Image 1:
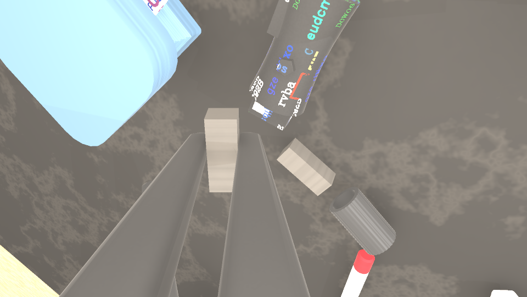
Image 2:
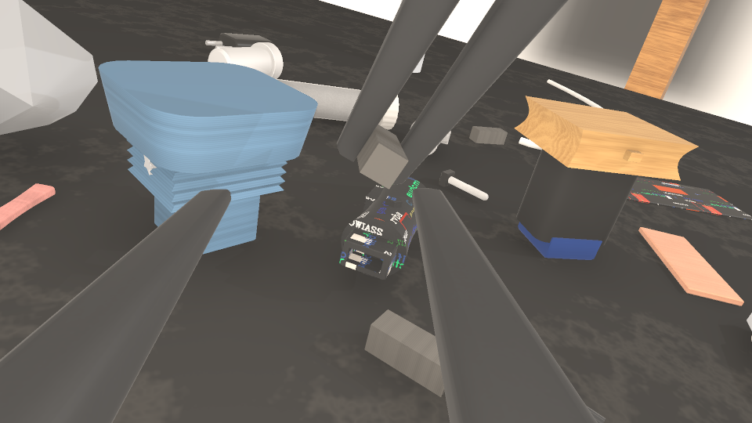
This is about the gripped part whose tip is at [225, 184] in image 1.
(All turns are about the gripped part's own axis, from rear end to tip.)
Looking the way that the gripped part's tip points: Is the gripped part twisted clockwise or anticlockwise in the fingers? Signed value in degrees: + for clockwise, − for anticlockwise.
0
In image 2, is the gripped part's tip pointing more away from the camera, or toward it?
toward
